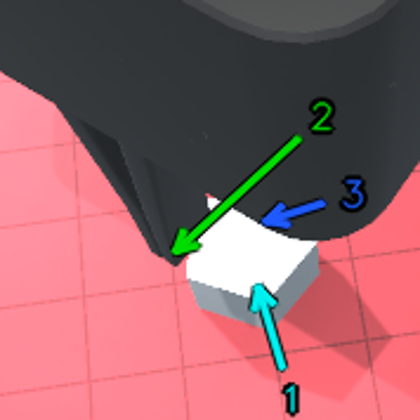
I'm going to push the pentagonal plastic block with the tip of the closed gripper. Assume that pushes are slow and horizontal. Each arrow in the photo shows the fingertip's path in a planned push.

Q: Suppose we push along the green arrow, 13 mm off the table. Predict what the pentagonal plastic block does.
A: It slides, and turns counterclockwise by about 25° (seen from above).
